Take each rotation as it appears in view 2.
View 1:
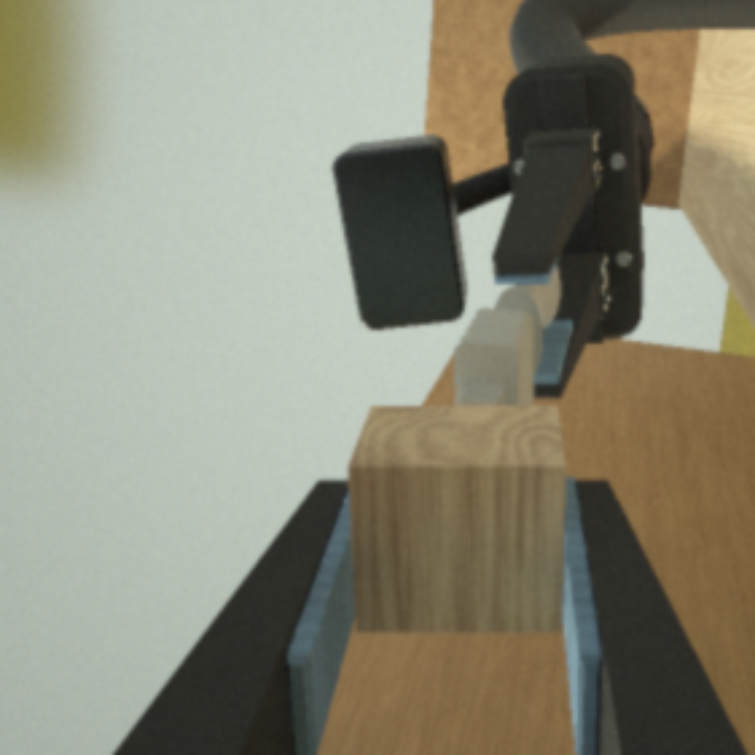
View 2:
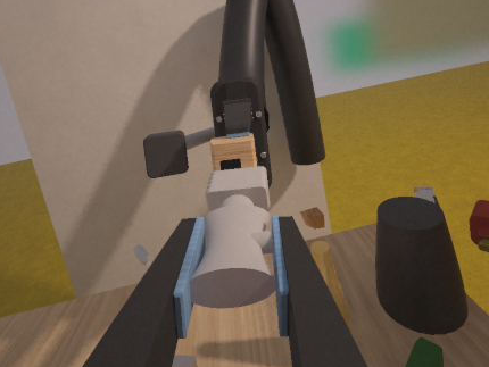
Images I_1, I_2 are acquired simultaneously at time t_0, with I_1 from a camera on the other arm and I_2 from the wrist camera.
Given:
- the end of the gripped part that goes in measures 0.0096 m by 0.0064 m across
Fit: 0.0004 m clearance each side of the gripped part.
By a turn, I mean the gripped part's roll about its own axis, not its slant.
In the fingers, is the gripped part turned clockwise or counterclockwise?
counterclockwise
